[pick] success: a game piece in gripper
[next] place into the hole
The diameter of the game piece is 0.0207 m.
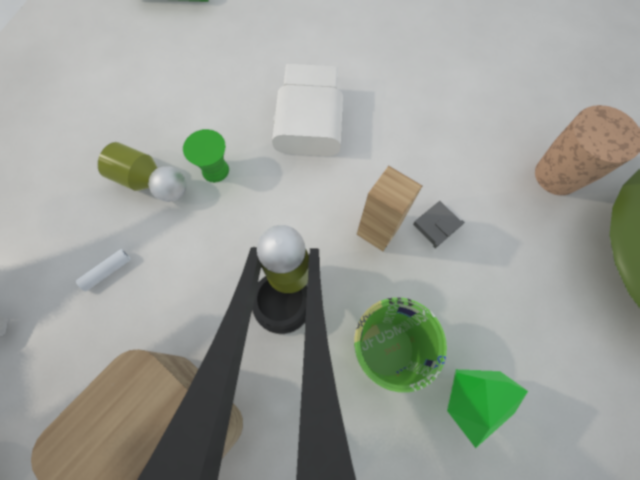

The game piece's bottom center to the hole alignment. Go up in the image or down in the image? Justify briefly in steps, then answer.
Bottom at (288, 271), hole at (279, 298)
Gap along the axis ≈ 0.3 mm
Pushed straight in, it lands at (288, 271)
Its miss has a component of 26.2 px up in the image
Scale that way ≈ 2.1 px/mm
Offset = 26.2 / 2.1 = 12.5 mm
Final answer: Down

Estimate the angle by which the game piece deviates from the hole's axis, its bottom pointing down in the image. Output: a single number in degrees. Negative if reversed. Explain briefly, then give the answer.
Bottom at (288, 271)
30 mm back along its center line: (282, 252)
If it were straight, that would be at (283, 252)
The difference has a component of 0.7 px down in the image
At about 2.39 px/mm, that's 0.7 / 2.39 = 0.3 mm
Its rear end leans asin(0.3 / 30) = 1° that way, so its bottom points up in the image
Final answer: -1

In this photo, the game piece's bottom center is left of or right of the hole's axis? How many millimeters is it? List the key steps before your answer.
Bottom at (288, 271), hole at (279, 298)
Gap along the axis ≈ 0.3 mm
Pushed straight in, it lands at (288, 271)
Its miss has a component of 8.4 px right
Scale that way ≈ 2.14 px/mm
Offset = 8.4 / 2.14 = 3.9 mm
Final answer: Right, 3.9 mm

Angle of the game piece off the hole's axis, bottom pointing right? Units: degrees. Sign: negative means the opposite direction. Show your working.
Bottom at (288, 271)
30 mm back along its center line: (282, 252)
If it were straight, that would be at (283, 252)
The difference has a component of 1.3 px left
At about 2.51 px/mm, that's 1.3 / 2.51 = 0.5 mm
Its rear end leans asin(0.5 / 30) = 1° that way, so its bottom points right
Final answer: 1
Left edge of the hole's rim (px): (257, 298)
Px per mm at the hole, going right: 2.2
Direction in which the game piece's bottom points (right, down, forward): [0.01, 0.33, 0.94]
